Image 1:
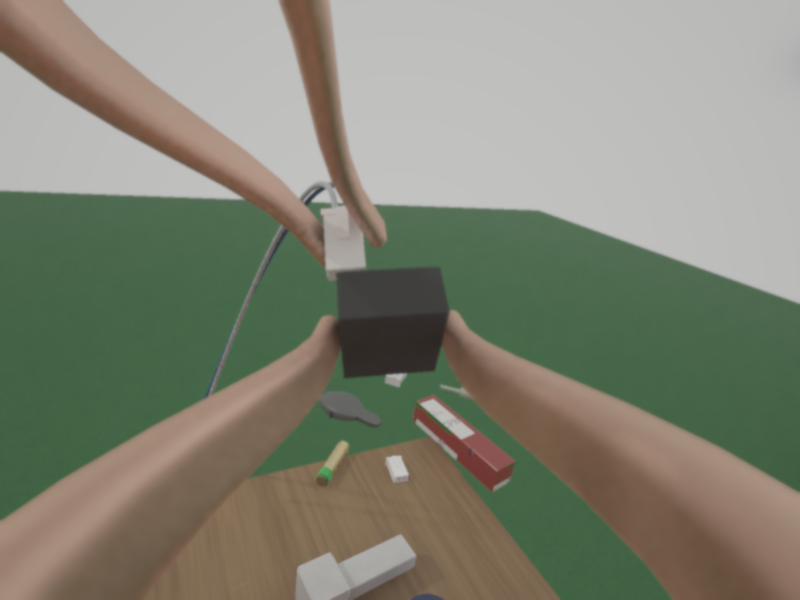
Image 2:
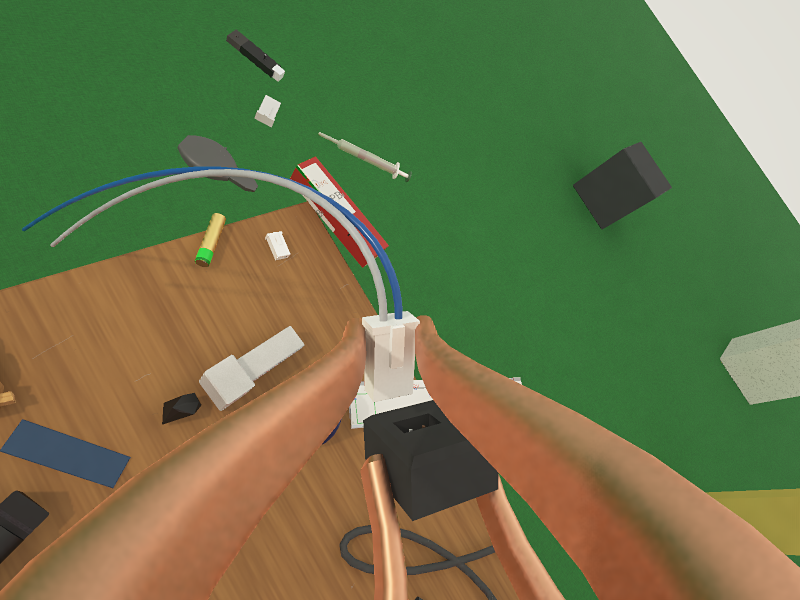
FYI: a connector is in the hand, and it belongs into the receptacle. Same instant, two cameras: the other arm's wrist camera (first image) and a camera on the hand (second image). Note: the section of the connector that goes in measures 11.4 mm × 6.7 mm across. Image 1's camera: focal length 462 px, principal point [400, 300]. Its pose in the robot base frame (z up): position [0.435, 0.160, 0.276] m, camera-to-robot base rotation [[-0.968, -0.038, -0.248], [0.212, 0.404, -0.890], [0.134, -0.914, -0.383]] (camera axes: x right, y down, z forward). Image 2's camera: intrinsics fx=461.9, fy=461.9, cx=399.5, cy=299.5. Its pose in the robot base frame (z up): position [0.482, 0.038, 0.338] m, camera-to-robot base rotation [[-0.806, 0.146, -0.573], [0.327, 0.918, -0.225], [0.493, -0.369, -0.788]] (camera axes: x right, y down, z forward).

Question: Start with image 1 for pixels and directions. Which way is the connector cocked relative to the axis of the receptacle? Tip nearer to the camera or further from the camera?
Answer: Further
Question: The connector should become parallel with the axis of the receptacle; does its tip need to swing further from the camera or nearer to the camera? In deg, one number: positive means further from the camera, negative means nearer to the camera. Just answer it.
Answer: -10
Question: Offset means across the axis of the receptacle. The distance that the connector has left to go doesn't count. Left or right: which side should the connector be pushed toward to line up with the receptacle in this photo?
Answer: right
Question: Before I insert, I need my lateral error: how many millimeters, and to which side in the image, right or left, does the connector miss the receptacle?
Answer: 8.5 mm, left
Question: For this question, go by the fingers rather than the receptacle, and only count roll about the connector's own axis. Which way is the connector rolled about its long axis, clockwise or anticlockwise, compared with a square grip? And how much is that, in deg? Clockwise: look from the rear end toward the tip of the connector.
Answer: 23° anticlockwise
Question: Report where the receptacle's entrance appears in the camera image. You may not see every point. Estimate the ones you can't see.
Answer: [378, 303]
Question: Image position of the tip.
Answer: [346, 274]
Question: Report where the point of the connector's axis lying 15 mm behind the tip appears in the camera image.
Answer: [343, 232]
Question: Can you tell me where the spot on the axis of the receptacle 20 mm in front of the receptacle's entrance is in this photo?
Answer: [373, 251]
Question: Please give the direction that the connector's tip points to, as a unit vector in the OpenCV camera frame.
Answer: [0.11, 0.90, -0.43]
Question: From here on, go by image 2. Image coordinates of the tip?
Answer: [388, 392]
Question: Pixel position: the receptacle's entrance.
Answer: [417, 422]
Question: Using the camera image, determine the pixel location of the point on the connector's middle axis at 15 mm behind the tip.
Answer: [390, 342]
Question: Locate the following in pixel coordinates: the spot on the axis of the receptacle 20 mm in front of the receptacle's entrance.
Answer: [414, 355]
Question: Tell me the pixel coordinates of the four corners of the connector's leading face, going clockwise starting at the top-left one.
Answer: [364, 390], [402, 382], [412, 394], [373, 403]
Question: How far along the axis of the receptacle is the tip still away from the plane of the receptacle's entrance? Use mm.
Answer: 11.2 mm
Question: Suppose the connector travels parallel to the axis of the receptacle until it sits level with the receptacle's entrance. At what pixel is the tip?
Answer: [390, 430]
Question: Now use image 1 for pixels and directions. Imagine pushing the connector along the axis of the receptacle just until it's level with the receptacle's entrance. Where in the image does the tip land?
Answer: [348, 305]
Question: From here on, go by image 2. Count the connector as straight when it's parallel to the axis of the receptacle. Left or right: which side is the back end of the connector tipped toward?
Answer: Right
